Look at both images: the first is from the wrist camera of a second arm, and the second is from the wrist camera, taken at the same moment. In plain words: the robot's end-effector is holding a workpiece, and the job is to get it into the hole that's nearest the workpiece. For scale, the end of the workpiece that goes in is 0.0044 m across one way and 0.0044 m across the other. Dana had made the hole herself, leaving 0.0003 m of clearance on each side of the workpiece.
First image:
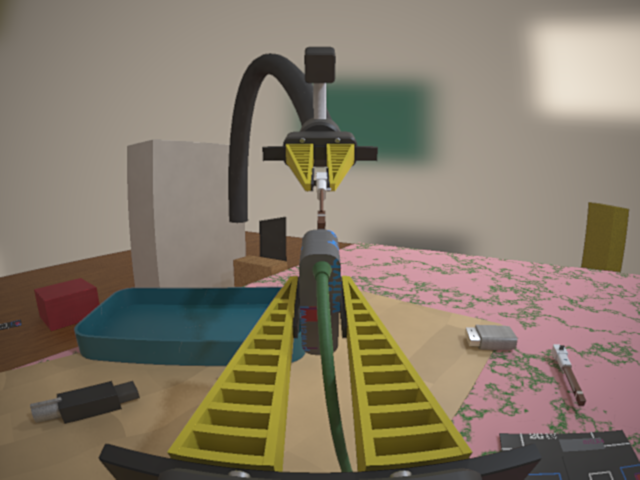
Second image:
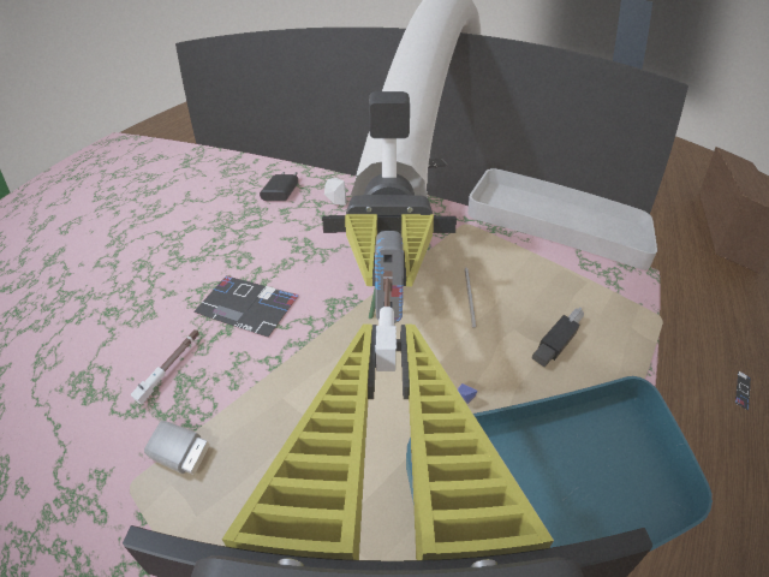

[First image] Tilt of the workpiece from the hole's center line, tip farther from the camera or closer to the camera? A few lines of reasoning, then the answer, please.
Tip at (321, 226)
50 mm back along its center line: (321, 193)
If it were straight, that would be at (321, 199)
The difference has a component of 6.6 px closer to the camera
At about 1.46 px/mm, that's 6.6 / 1.46 = 4.5 mm
Its tail end leans asin(4.5 / 50) = 5° that way, so its tip points farther from the camera
=> farther
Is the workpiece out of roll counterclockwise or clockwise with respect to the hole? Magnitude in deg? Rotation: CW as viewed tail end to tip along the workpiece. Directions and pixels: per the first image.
0 degrees
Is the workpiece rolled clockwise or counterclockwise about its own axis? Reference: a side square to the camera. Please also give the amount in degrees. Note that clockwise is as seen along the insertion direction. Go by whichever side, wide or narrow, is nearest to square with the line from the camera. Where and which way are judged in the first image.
0 degrees
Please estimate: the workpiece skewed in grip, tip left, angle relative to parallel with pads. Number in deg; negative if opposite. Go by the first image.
0
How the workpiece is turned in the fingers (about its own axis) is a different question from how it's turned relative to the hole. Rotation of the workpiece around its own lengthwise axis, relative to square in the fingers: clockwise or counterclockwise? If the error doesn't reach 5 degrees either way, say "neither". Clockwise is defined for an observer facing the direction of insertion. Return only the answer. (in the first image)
neither
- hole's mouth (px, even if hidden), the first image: (321, 242)
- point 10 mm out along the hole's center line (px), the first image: (321, 234)
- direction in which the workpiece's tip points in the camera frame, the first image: [0.00, 0.48, -0.88]
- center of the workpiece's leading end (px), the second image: (387, 274)
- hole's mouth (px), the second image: (388, 258)
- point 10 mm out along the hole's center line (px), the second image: (387, 266)
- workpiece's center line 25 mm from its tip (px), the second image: (387, 294)
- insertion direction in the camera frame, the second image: [0.01, -0.49, 0.87]
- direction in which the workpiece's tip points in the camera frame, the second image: [0.02, -0.41, 0.91]
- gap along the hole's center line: 19.9 mm
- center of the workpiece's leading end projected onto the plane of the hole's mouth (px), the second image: (388, 258)
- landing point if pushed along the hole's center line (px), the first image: (321, 242)
